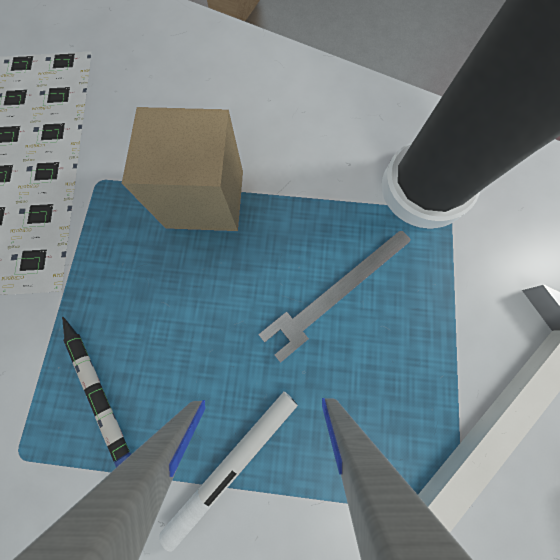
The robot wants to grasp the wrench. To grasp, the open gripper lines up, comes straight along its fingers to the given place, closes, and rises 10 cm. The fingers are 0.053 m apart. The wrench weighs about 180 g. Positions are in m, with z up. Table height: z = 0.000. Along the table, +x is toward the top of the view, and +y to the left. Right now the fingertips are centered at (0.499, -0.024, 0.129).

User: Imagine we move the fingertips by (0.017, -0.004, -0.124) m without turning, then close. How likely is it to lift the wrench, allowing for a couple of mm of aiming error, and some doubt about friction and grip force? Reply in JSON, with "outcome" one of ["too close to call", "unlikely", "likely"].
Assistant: {"outcome": "unlikely"}

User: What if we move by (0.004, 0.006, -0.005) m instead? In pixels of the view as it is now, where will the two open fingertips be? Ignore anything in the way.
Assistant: (195, 392) and (306, 390)

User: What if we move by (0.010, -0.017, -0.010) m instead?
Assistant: (246, 378) and (353, 376)
